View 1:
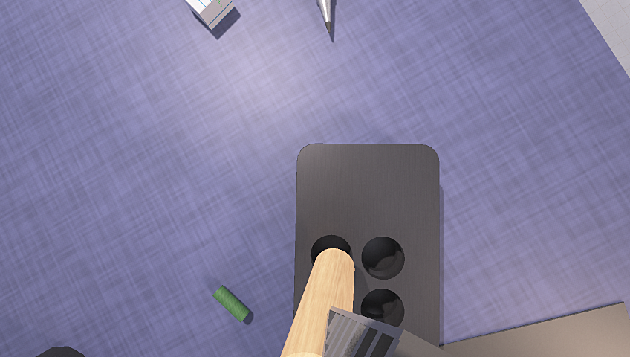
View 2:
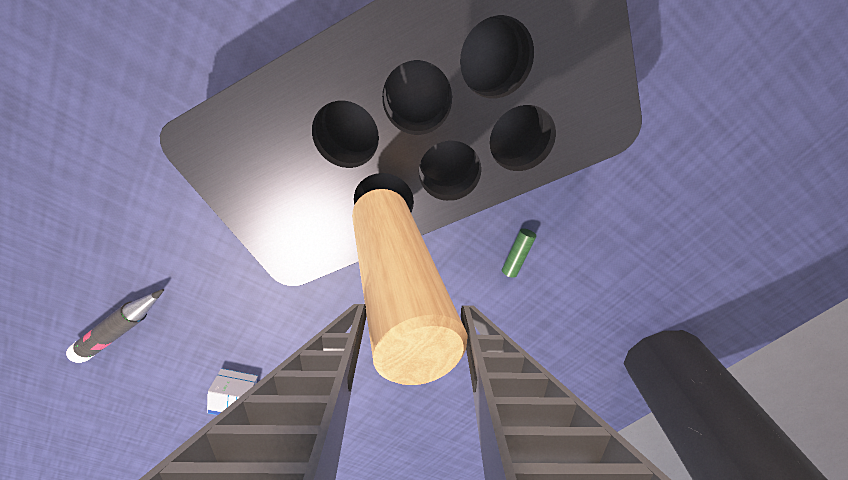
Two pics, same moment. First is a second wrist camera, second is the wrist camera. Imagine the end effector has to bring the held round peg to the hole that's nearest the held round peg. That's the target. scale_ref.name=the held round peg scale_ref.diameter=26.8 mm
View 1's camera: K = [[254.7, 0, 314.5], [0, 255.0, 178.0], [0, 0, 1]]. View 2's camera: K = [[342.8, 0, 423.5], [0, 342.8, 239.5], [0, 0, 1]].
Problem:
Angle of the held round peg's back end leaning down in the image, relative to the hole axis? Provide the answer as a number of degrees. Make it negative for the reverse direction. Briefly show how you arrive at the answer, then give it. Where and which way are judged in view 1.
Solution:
Tip at [334, 265]
50 mm back along its center line: [324, 316]
If it were straight, that would be at [335, 297]
The difference has a component of 21.1 px down in the image
At about 2.11 px/mm, that's 21.1 / 2.11 = 10.0 mm
Its back end leans asin(10.0 / 50) = 12° that way, so its tip points up in the image
Answer: 12
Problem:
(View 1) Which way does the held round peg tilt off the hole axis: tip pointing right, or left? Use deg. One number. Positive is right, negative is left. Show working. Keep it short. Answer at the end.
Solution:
Tip at [334, 265]
50 mm back along its center line: [324, 316]
If it were straight, that would be at [335, 297]
The difference has a component of 11.3 px left
At about 2.07 px/mm, that's 11.3 / 2.07 = 5.5 mm
Its back end leans asin(5.5 / 50) = 6° that way, so its tip points right
Answer: 6
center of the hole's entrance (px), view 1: [331, 256]
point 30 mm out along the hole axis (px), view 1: [331, 268]
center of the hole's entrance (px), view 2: [383, 201]
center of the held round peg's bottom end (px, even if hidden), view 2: [380, 213]
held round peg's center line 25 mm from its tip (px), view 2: [388, 240]
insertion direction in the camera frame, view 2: [-0.01, -0.52, 0.86]
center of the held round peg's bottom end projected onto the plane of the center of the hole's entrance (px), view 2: [383, 197]
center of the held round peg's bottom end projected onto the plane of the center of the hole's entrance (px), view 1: [334, 257]
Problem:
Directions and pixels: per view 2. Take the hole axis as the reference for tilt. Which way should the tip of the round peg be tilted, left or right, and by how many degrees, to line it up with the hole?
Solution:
Right, 13 degrees
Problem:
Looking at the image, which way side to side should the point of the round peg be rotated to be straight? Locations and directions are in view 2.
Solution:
Right
